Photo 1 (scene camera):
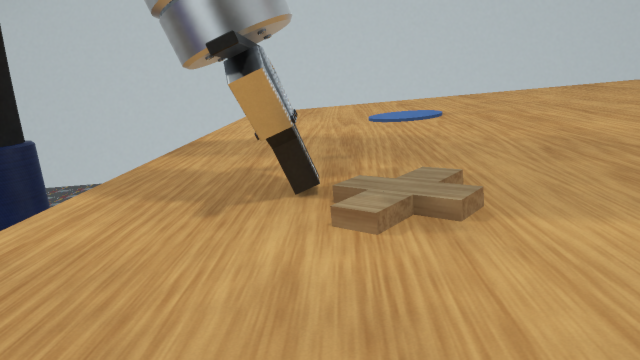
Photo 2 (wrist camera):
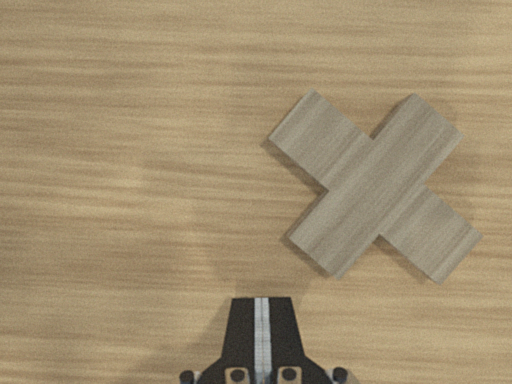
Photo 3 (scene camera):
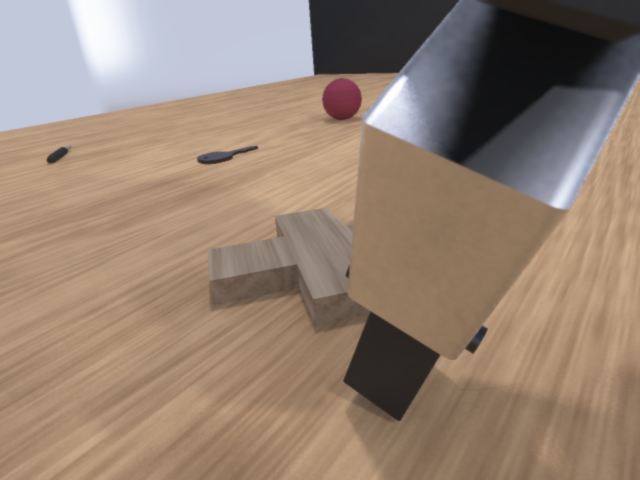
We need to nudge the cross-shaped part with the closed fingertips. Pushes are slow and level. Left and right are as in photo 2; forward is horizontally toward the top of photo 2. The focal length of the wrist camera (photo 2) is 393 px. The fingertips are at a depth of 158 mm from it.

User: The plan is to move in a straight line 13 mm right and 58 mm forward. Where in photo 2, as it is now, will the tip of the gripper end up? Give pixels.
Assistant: [295, 169]

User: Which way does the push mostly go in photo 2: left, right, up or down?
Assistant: up

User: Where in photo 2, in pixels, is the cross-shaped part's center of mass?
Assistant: [372, 186]

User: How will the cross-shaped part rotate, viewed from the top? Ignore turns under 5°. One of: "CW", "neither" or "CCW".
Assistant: CW
